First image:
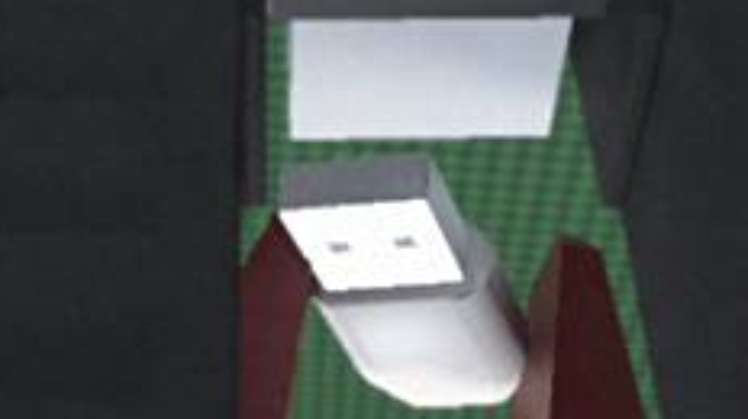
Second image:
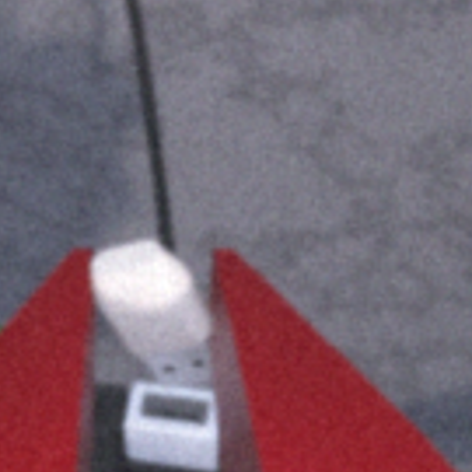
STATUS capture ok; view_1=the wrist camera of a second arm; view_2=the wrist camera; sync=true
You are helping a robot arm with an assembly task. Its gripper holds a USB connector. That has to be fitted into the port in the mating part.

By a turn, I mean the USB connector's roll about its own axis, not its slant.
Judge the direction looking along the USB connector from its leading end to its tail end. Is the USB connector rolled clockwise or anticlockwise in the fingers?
anticlockwise
